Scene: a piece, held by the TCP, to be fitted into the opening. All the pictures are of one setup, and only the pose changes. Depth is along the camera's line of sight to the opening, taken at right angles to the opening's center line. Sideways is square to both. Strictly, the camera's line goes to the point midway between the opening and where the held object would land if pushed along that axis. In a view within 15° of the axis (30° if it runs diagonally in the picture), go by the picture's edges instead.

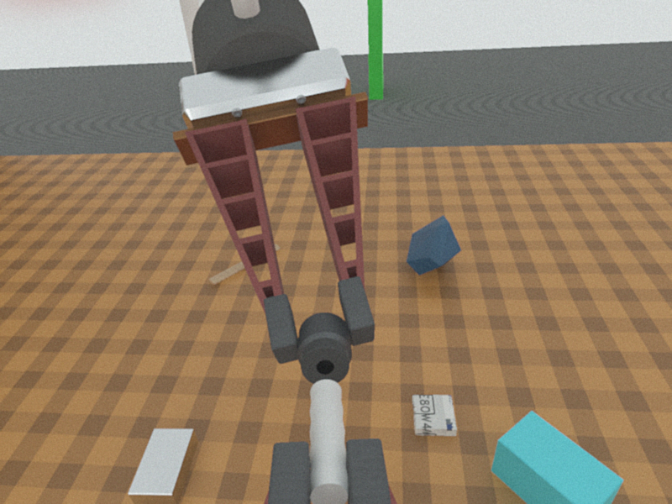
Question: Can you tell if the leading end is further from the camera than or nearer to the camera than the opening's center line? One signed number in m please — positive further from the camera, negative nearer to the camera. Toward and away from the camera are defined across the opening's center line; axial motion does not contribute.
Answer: 0.000

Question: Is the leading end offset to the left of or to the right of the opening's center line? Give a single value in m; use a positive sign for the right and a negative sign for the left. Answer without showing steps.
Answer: 0.000

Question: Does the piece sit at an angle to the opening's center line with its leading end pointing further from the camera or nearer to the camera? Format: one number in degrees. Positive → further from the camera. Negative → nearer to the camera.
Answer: 0

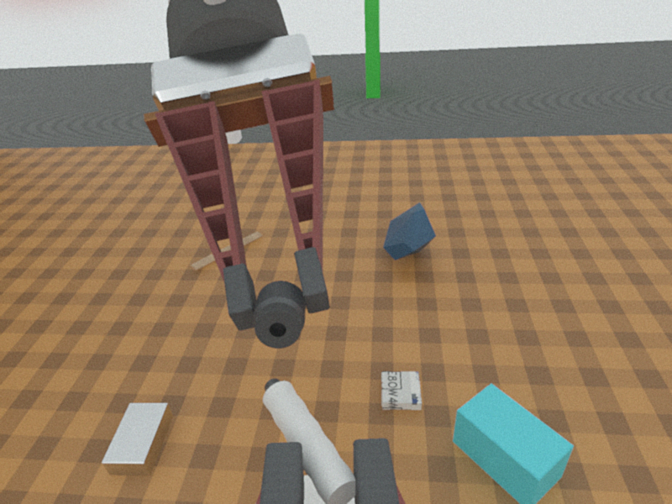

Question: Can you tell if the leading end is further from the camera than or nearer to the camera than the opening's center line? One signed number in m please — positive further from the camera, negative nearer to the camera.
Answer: 0.004

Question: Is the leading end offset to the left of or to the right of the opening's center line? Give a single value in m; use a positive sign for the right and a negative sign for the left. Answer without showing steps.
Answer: 0.000

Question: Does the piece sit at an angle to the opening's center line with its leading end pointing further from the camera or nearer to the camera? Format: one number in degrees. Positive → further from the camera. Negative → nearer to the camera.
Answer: -2

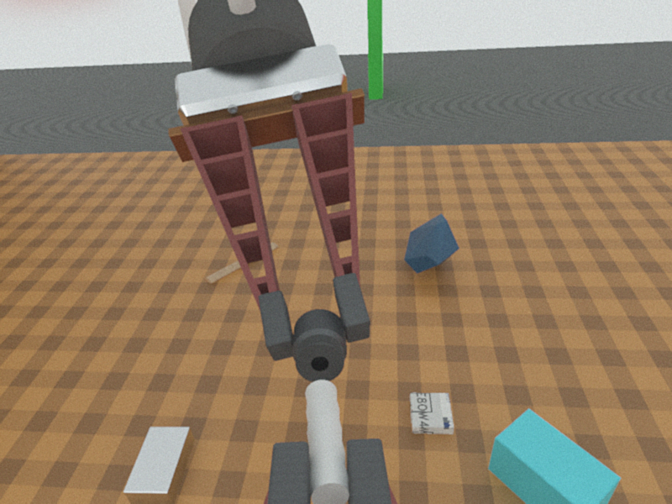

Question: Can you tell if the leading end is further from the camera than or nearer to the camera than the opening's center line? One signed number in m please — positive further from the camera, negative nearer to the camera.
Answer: 0.002

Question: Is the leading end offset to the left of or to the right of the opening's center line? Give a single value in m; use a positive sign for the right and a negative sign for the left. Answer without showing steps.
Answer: 0.000

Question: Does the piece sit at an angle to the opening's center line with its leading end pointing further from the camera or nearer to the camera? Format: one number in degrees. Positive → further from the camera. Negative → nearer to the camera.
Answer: 0

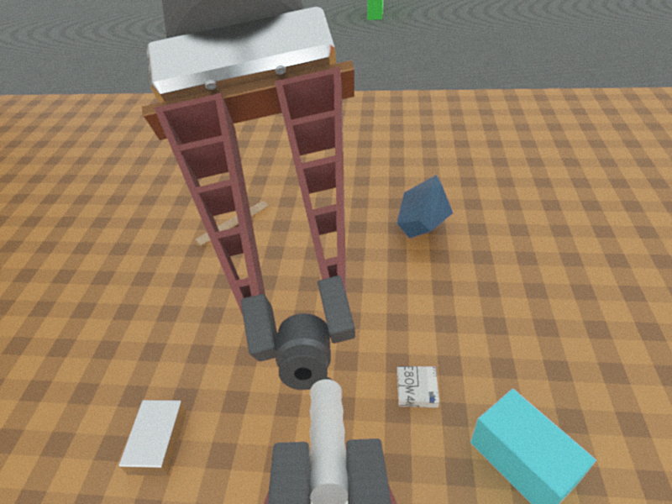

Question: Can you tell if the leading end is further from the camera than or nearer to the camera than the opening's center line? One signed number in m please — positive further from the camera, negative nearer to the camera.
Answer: -0.002

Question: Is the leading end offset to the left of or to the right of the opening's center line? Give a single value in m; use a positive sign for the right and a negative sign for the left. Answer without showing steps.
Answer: 0.008

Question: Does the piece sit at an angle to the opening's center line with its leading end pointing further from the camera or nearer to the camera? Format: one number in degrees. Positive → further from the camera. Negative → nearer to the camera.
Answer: 9

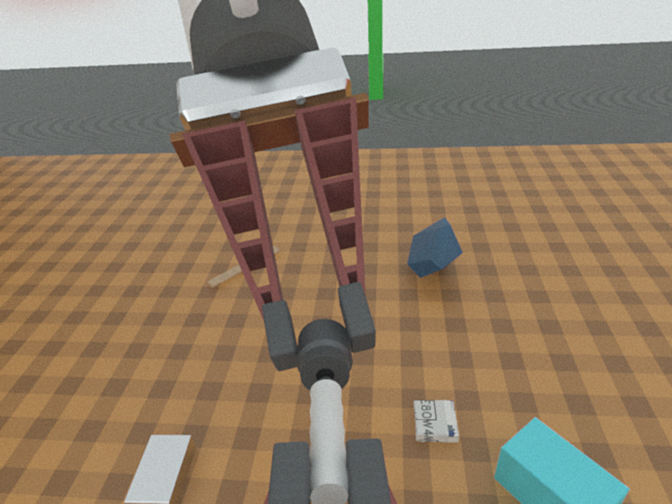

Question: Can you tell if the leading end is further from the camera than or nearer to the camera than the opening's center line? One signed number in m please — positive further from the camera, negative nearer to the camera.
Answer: 0.000

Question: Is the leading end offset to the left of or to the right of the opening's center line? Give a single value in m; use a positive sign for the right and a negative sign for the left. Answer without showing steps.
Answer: 0.000

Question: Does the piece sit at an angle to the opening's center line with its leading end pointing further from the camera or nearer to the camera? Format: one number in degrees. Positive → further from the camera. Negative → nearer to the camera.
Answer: 0

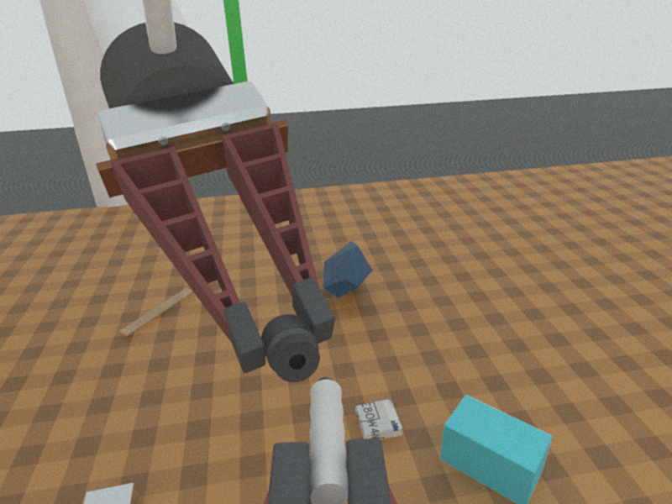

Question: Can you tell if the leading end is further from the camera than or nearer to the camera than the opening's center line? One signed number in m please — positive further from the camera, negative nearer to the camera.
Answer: 0.003

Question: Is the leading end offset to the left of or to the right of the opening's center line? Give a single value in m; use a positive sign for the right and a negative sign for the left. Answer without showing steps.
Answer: 0.006

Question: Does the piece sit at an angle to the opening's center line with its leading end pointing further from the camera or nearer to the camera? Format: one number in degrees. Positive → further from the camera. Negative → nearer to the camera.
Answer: -1

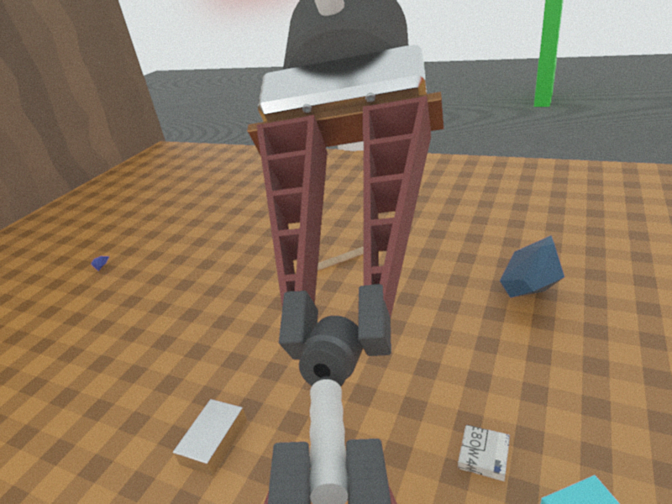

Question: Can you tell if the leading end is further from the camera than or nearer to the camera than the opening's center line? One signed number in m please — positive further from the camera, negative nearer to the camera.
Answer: 0.001

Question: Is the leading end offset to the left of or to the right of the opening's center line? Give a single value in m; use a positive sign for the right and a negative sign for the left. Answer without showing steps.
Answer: 0.003
